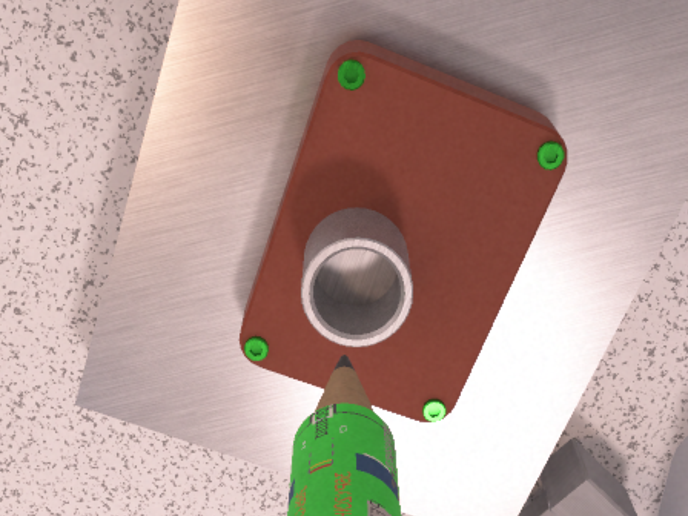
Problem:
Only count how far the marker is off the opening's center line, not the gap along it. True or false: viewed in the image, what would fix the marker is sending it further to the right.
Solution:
True
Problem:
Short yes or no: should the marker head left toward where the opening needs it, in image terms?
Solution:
No
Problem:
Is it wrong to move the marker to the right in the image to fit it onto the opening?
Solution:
No
